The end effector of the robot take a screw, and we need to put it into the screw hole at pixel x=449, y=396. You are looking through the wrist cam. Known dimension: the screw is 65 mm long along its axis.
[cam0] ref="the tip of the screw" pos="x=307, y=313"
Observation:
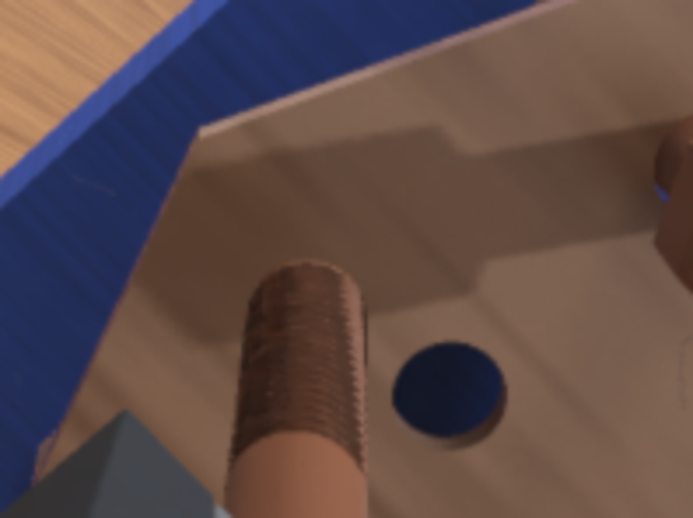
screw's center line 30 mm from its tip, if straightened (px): x=330, y=453
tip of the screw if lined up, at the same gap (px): x=470, y=461
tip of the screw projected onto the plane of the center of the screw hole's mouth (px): x=297, y=258
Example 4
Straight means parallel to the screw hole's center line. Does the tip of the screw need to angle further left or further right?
Further left
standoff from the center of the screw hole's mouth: 15 mm
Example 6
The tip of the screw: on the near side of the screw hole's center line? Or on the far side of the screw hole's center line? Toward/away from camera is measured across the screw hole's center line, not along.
near side
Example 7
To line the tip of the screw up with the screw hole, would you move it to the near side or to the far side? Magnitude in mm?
far side, 16 mm
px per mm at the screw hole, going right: 11.1
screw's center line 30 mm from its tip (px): x=296, y=480
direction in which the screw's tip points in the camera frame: [0.06, -0.26, 0.96]
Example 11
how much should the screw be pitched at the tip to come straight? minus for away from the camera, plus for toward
-3°
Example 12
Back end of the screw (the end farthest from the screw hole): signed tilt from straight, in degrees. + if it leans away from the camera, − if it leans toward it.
3°
